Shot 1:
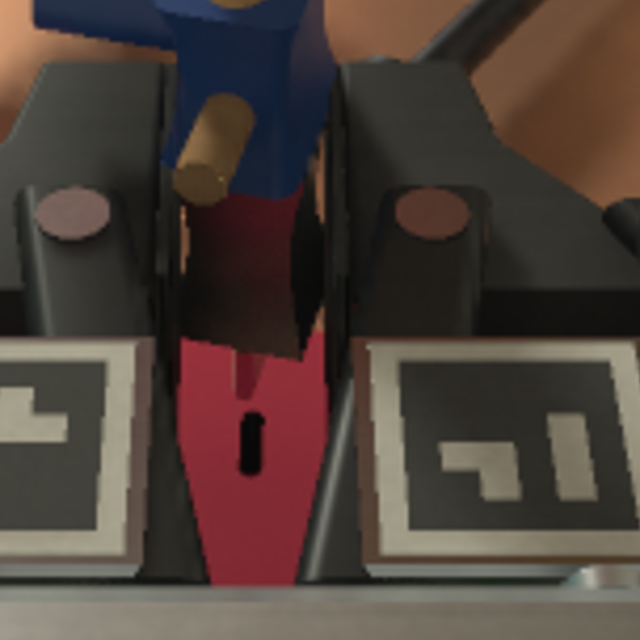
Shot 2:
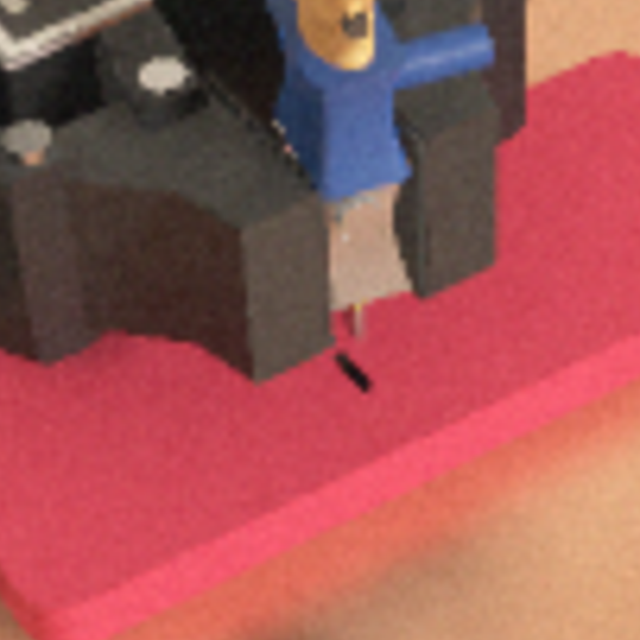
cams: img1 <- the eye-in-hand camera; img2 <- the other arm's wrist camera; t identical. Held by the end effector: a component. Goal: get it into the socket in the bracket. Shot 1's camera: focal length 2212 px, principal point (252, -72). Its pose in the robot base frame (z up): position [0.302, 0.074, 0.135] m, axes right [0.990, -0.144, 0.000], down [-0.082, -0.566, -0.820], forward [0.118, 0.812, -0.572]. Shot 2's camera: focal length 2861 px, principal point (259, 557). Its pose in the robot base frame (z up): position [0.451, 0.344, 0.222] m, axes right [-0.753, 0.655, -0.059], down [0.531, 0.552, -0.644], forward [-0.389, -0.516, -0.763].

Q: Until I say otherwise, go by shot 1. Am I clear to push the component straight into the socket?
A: No. Twist the component 13° counterclockwise, as seen from its upper end. Then guide it straight in.
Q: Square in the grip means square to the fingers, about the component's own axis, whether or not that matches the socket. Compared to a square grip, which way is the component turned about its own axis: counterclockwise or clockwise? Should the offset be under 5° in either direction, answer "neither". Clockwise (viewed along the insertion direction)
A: Clockwise
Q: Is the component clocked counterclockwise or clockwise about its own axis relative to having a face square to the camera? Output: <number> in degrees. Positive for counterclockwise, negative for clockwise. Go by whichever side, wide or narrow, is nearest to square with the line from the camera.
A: -15
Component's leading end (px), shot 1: (252, 372)
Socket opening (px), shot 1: (251, 443)
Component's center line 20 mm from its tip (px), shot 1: (252, 165)
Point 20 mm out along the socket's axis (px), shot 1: (251, 247)
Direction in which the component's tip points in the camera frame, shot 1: [0.00, 0.82, 0.57]
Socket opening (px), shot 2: (352, 371)
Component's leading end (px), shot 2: (350, 321)
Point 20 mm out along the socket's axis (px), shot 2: (345, 229)
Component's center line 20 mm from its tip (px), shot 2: (342, 173)
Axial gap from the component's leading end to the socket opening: 7.5 mm
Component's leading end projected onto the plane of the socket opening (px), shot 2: (352, 372)
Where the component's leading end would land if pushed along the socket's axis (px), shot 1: (252, 442)
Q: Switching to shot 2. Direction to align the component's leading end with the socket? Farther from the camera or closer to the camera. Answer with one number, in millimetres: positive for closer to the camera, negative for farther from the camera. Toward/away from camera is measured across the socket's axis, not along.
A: -0.1
